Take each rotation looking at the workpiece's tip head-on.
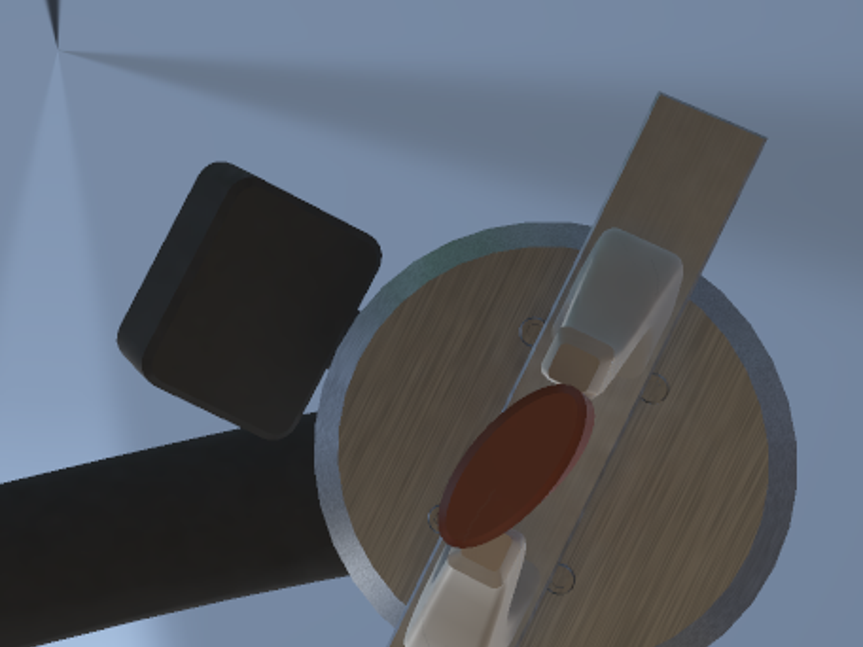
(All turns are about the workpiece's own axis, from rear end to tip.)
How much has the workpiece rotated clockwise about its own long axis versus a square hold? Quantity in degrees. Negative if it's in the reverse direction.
14
